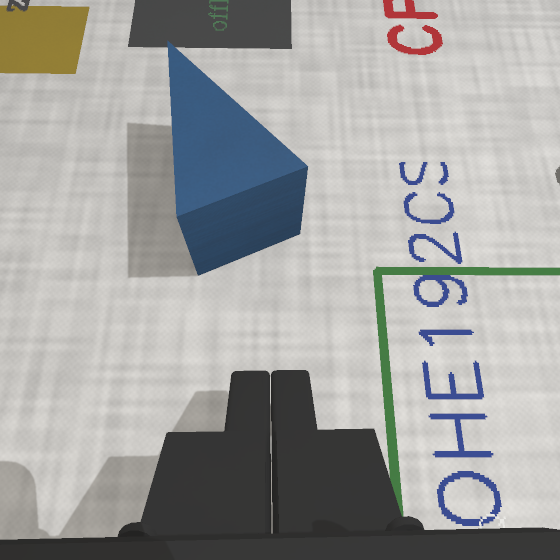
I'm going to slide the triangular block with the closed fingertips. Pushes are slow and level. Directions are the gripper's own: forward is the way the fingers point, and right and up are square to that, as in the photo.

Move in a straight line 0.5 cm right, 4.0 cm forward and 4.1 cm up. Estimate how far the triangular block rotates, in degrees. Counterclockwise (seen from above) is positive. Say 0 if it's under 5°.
19

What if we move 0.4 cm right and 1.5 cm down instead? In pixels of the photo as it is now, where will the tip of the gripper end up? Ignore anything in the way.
[287, 436]
